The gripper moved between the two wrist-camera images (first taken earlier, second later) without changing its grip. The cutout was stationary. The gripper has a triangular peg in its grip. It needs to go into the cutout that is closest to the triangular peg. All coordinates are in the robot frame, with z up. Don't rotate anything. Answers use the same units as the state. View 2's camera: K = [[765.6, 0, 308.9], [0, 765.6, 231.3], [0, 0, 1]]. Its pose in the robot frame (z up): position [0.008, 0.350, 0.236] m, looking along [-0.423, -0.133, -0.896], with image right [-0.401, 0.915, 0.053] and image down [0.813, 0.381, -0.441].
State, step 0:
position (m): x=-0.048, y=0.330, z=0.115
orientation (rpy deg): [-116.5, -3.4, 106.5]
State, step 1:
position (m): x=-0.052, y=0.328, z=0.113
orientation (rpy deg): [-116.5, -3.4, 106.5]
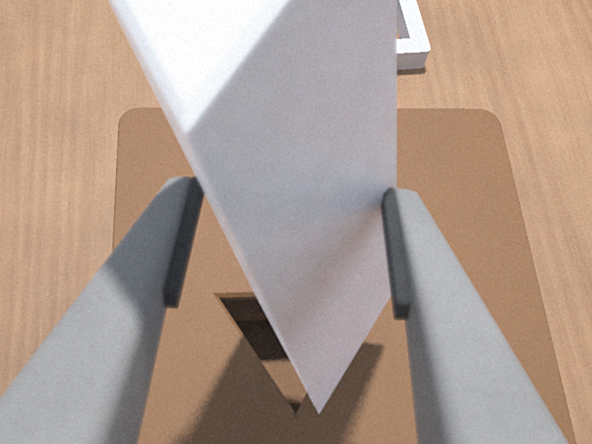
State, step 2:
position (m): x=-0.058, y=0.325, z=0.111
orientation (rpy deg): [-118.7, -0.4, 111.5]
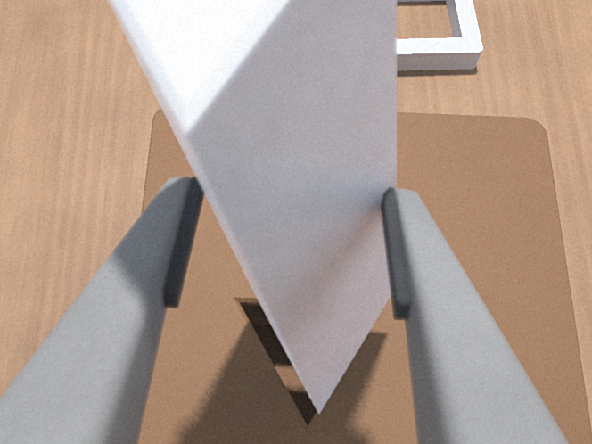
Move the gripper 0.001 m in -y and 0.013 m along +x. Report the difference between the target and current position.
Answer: x=0.013, y=-0.001, z=0.000
